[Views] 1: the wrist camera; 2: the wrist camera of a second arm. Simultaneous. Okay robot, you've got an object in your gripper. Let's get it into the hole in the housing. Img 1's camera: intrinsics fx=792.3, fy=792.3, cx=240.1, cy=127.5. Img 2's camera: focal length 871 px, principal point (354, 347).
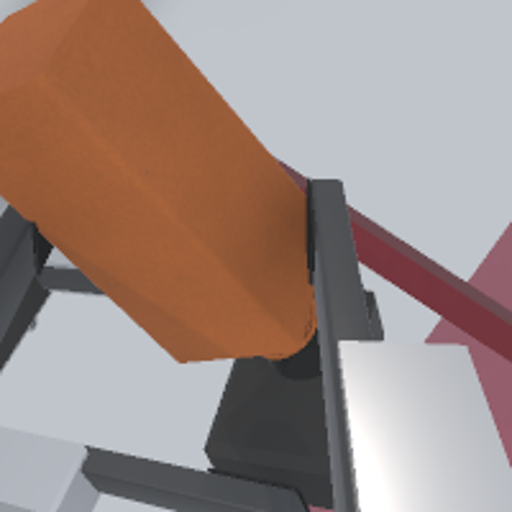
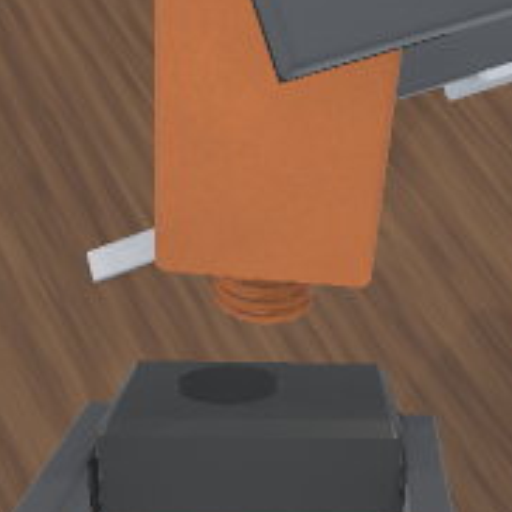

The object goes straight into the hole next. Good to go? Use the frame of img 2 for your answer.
No. Swing the object's tail end 2.7° left and 18.5° to the far side, pivoting on its leading end. Move the object 5.5 mm left. Then guide it straight in.
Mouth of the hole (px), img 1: (304, 345)
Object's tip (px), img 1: (287, 327)
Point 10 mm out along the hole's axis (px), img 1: (294, 317)
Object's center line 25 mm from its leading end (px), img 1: (217, 253)
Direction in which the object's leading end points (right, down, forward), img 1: [0.55, 0.67, 0.49]
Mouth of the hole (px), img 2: (228, 383)
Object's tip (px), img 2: (263, 297)
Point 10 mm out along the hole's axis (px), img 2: (228, 324)
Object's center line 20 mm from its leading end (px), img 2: (271, 180)
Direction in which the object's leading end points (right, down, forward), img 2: [-0.12, 0.80, 0.59]
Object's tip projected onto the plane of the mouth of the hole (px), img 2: (263, 382)
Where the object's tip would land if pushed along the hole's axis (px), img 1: (302, 367)
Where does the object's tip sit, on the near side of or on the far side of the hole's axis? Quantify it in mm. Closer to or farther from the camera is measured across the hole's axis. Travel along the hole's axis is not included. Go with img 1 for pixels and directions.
5.1 mm to the near side
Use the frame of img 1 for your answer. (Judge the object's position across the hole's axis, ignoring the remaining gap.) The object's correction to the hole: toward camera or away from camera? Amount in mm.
Away from camera, 5.1 mm.
